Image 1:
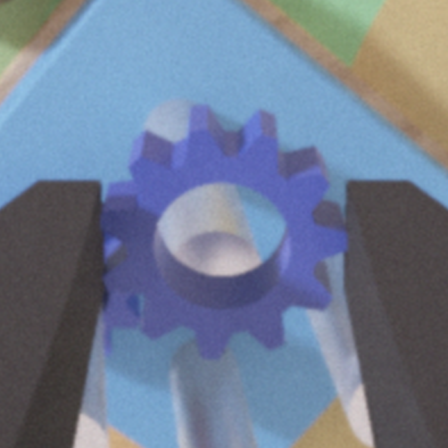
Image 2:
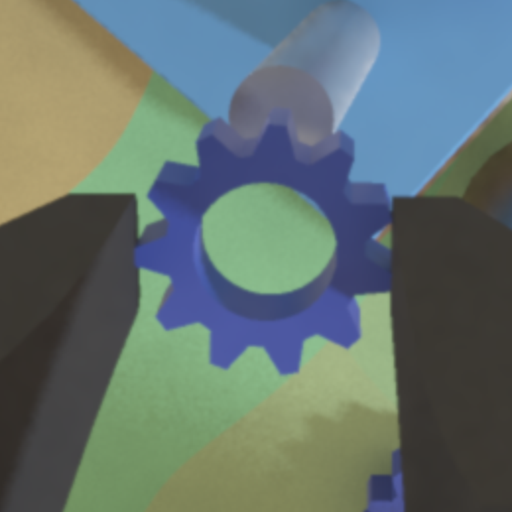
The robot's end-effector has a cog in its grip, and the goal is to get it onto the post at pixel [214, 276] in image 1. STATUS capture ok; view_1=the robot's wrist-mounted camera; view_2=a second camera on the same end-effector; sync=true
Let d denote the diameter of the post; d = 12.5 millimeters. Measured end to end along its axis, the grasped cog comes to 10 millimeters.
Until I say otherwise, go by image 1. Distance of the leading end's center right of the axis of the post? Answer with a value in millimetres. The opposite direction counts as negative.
+2.8
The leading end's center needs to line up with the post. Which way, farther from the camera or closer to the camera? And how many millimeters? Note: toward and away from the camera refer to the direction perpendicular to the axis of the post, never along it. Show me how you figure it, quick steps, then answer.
Image 1: leading end at (222, 216), post at (214, 276)
Image 2: leading end at (269, 229), post at (281, 118)
Let g be the gap along the axis, d the offset away from image 1's camera, and s the offset to the right in image 1
s ≈ 2.8 mm
In image 1 it looks -6.8 mm out along the axis: 0.4 g + 0.92 d - 0.02 s = -6.8
In image 2 it looks 10.8 mm out along the axis: 0.24 g - 0.62 d + 0.75 s = 10.8
Solving: g = 8.2 mm, d = -10.9 mm
So: Farther, 10.9 mm
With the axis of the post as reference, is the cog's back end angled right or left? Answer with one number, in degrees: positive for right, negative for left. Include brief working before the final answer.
Leading end at (222, 216)
10 mm back along its center line: (222, 247)
If it were straight, that would be at (231, 246)
The difference has a component of 8.9 px left
At about 8.84 px/mm, that's 8.9 / 8.84 = 1.0 mm
Its back end leans asin(1.0 / 10) = 6° that way, so its leading end points right
So: -6
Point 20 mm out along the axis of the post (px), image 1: (231, 344)
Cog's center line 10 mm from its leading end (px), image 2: (265, 252)
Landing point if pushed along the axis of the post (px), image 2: (280, 211)
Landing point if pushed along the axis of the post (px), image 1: (215, 193)
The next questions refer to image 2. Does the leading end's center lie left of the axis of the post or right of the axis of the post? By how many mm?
Left, 0.2 mm
